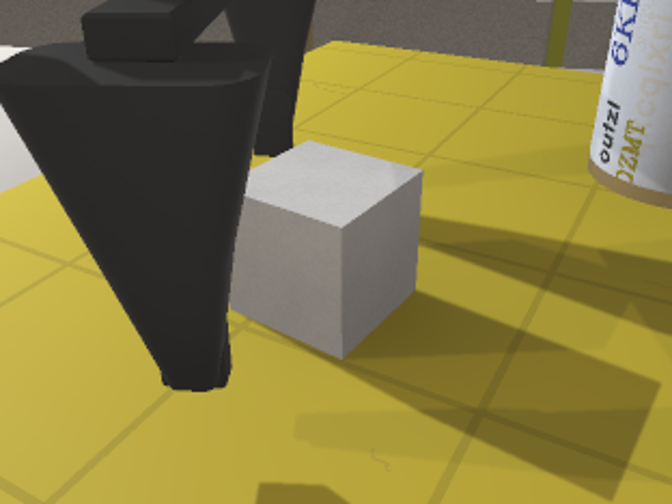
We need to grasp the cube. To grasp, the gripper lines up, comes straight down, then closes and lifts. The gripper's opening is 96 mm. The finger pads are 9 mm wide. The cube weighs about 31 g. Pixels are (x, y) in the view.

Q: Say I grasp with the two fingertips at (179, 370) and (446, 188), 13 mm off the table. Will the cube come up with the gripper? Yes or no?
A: Yes
